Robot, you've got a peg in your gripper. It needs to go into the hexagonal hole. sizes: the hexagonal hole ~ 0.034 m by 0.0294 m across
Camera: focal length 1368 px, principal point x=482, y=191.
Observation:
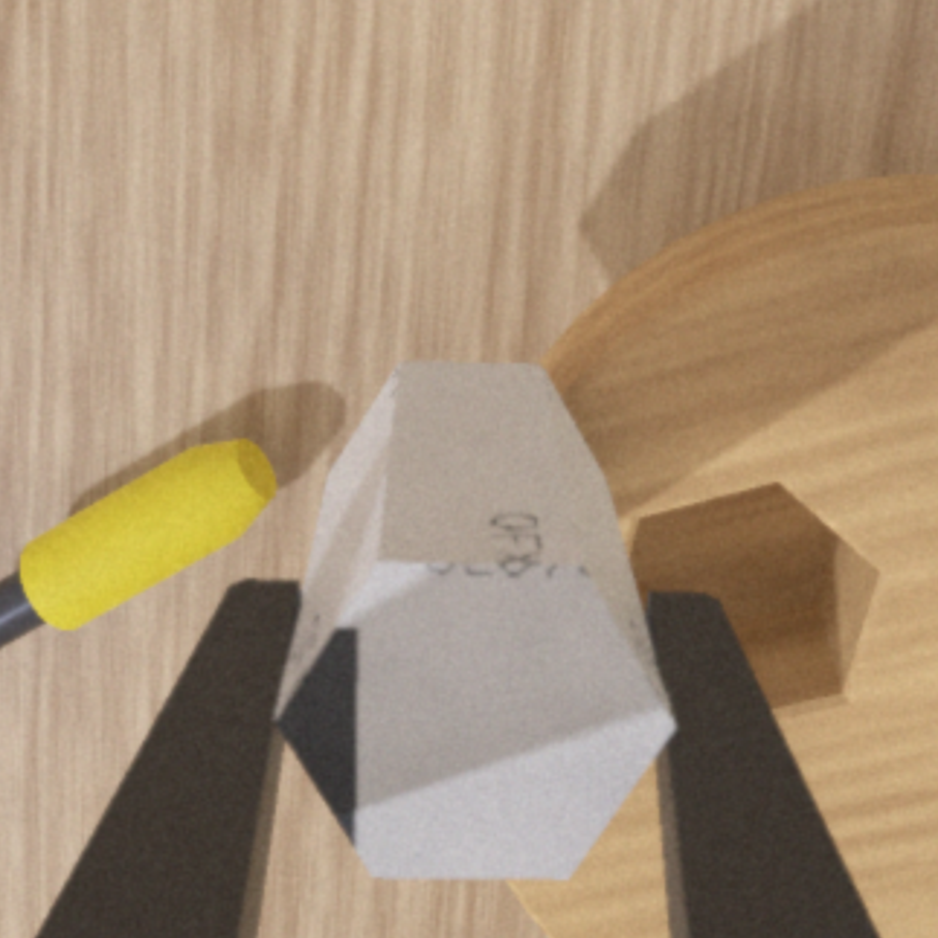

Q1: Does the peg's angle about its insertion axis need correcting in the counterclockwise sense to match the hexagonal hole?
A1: Yes.

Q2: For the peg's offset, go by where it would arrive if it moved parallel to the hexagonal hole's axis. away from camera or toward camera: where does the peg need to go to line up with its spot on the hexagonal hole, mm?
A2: away from camera, 19 mm

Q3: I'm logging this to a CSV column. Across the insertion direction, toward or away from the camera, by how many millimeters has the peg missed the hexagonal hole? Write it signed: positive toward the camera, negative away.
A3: 19

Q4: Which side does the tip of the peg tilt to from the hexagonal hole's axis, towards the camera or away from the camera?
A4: away

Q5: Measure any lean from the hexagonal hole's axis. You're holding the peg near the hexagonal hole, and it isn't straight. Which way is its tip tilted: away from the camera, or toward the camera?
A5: away

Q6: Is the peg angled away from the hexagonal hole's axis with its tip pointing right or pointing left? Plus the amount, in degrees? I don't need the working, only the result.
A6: left, 6°

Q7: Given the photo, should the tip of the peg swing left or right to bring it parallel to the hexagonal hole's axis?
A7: right
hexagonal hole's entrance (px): x=743, y=610
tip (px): x=467, y=477
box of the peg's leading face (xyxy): [336, 361, 598, 590]
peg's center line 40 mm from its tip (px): x=473, y=660
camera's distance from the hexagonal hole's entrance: 17.6 cm
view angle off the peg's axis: 23°
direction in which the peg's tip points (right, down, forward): [-0.02, -0.20, 0.98]
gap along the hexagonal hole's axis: 0.004 m
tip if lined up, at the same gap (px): x=746, y=629
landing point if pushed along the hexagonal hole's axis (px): x=470, y=462
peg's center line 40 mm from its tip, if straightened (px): x=424, y=677
